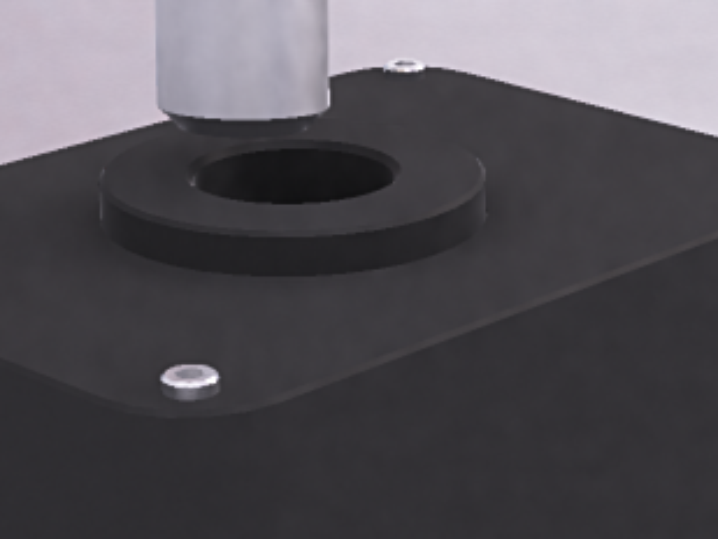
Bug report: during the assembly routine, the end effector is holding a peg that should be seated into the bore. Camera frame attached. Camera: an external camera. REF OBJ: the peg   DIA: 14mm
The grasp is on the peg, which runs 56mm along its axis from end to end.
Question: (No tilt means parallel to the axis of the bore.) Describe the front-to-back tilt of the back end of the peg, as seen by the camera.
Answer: Leaning away from the camera

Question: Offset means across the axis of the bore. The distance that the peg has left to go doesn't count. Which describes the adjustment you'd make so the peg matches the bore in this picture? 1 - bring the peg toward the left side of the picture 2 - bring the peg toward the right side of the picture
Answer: 2
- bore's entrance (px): x=293, y=170
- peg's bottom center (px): x=243, y=126
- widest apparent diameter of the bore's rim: 201 px
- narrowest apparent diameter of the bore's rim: 60 px
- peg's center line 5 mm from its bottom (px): x=242, y=65
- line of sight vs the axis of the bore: 73°
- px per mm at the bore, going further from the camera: 3.7
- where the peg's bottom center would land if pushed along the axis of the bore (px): x=245, y=167
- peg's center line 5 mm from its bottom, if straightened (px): x=241, y=66
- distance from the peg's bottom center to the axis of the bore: 4.1 mm
